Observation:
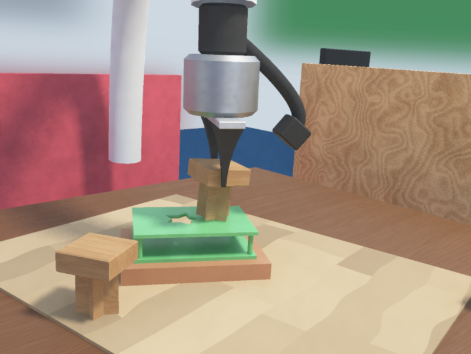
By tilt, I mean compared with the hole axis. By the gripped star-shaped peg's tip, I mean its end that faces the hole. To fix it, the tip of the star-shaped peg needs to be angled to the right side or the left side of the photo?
It needs to be angled to the right side.
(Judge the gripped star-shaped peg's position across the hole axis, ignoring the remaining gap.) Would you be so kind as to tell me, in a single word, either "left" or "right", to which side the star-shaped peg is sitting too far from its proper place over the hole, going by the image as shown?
right
